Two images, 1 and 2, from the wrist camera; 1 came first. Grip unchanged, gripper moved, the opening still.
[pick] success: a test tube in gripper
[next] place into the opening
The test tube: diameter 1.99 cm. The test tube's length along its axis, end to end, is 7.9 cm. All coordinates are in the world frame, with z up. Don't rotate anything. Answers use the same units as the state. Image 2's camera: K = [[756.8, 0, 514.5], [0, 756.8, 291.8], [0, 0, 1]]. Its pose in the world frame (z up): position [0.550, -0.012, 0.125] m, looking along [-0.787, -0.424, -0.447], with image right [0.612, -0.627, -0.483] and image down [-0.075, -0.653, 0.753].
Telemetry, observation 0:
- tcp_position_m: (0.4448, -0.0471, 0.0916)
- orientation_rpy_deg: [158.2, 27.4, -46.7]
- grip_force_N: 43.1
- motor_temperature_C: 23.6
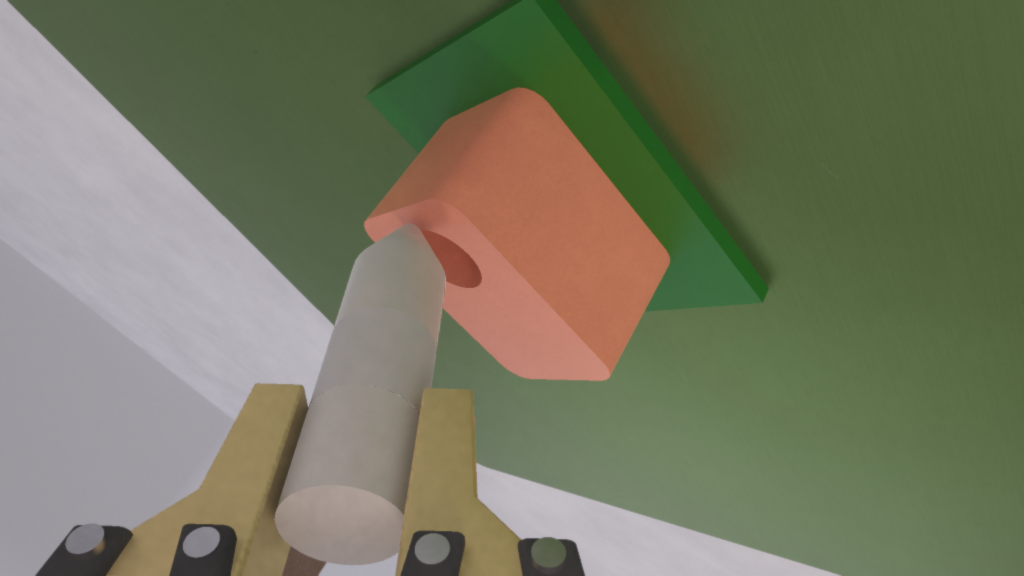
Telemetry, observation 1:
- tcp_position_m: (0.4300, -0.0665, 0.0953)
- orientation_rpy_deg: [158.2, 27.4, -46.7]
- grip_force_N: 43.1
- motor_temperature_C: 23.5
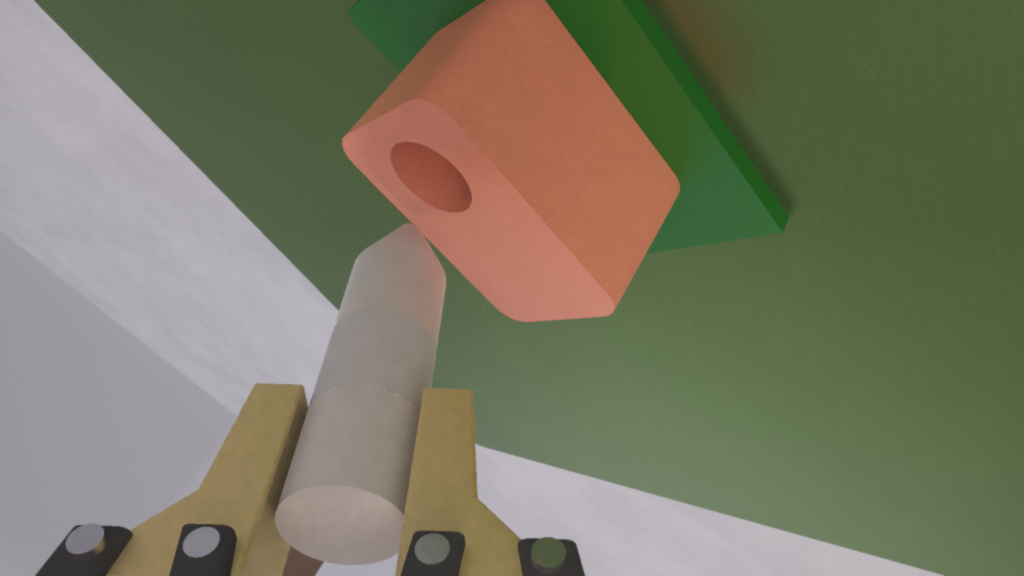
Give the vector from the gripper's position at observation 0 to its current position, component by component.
(-0.0148, -0.0194, 0.0037)
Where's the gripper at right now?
(0.4300, -0.0665, 0.0953)
